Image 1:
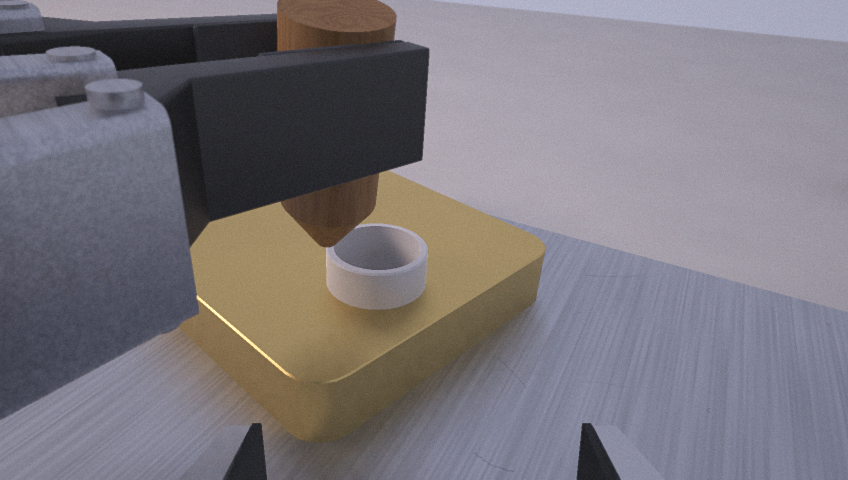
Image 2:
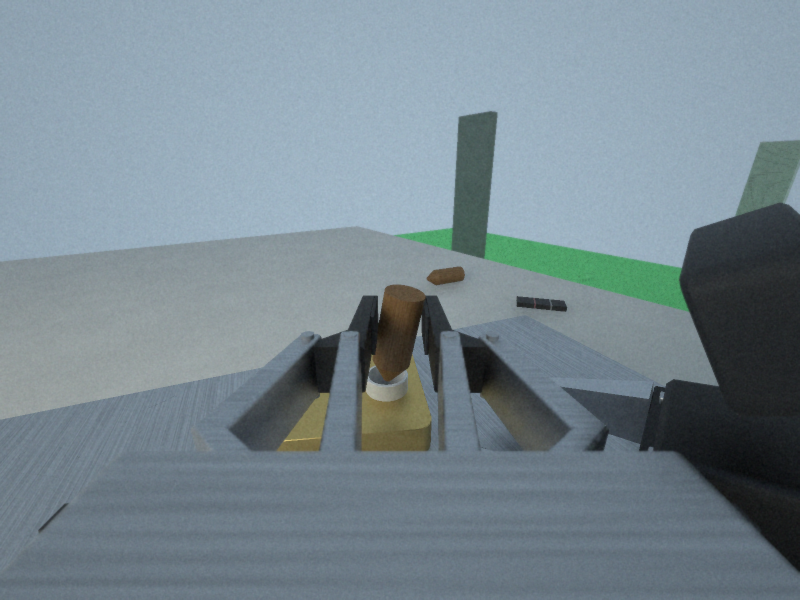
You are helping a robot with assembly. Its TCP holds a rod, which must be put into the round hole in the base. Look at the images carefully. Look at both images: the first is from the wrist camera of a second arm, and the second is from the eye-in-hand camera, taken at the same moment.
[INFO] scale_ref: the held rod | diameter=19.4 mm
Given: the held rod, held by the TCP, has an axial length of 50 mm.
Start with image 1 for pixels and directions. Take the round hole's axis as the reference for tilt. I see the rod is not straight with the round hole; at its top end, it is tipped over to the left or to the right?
It is tipped to the right.
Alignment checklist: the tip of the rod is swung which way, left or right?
left
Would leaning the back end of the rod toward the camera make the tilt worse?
Yes
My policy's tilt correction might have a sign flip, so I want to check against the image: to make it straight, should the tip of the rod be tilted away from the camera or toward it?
The tip should be tilted toward the camera.
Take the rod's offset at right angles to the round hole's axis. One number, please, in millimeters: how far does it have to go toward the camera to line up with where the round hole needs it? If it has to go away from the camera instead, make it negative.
-9.1 mm
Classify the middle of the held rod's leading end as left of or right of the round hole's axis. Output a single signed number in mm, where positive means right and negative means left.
-11.5
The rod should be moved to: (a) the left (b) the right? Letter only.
b
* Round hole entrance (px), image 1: (377, 246)
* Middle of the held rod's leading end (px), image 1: (326, 241)
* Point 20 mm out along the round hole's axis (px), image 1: (379, 168)
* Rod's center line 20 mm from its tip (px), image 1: (330, 163)
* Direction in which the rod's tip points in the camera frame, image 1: [-0.14, 0.77, 0.63]
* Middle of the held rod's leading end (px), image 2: (387, 378)
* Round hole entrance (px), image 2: (386, 374)
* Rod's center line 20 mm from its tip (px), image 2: (394, 346)
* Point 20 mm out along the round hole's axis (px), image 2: (386, 342)
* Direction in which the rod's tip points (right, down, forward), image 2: [-0.18, 0.90, 0.39]
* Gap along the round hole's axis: 6.7 mm
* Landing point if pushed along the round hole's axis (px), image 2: (387, 389)
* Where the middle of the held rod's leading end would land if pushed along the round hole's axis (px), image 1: (327, 267)
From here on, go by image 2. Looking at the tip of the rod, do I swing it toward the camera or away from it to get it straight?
Toward
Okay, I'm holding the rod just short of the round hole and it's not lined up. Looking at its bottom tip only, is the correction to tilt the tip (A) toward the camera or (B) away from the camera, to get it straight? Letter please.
A
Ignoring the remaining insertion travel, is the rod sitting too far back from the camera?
No.
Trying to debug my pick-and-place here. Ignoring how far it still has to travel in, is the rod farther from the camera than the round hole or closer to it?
Closer
